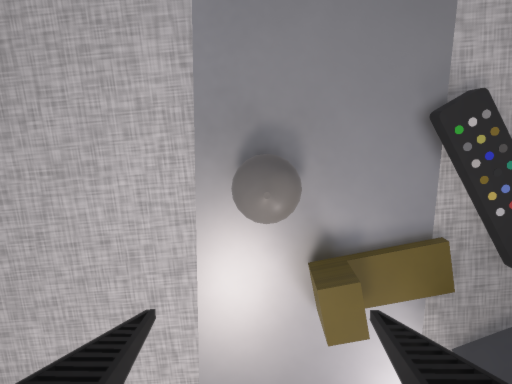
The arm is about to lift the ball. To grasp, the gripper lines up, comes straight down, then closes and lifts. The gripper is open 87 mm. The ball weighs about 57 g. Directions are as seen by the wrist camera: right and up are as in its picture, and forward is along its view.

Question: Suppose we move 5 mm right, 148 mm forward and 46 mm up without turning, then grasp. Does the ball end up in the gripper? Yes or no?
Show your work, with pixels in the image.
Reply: Open fingertips: (212, 196) and (317, 196)
Their height above the table: 24 mm
Way in: clear.
The fingers overlap it by 32 mm from their tips.
Width at the pads: 55 mm
Once gripped, the pads press on it about 10° from head-on.
Weight: about 57 g
Center of mass: (266, 188), 7 mm horizontally from the middle of where it's gripped
The pads can hold that.
Answer: Yes

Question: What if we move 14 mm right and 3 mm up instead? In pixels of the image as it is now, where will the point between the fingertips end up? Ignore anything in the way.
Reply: (297, 306)

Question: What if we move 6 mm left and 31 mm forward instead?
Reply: (248, 292)

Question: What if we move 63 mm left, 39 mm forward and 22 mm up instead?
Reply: (139, 246)

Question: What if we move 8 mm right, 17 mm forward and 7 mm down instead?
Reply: (278, 316)
